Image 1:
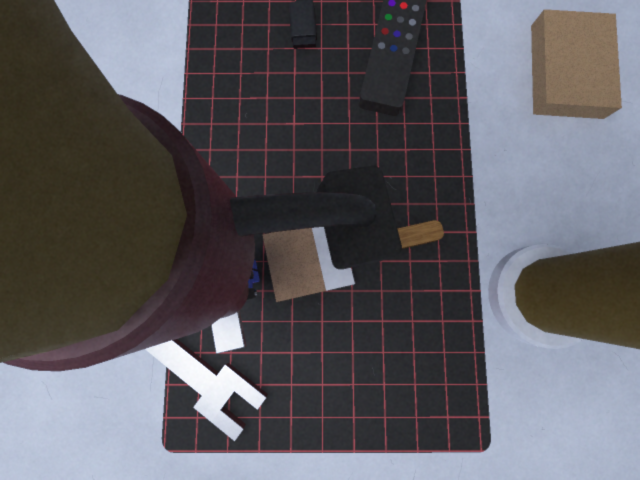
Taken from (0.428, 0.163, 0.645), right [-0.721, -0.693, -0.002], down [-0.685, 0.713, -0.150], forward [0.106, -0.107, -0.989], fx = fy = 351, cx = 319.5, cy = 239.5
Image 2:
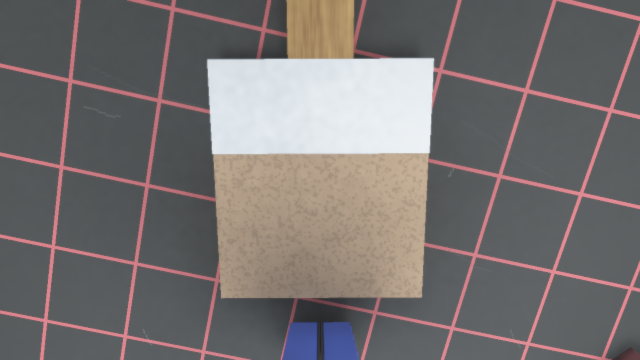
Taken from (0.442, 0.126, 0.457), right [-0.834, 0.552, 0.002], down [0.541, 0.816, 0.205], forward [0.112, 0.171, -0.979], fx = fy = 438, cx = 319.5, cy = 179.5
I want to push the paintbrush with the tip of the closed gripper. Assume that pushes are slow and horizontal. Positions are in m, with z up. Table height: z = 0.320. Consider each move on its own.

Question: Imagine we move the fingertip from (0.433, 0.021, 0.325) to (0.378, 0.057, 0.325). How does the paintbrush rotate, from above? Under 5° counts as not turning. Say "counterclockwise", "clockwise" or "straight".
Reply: clockwise

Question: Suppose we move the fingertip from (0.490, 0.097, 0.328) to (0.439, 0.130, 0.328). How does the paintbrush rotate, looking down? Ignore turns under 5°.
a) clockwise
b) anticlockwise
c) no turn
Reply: c

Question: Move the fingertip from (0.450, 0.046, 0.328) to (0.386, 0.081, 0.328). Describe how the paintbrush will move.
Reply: It slides, and turns clockwise by about 25° (seen from above).
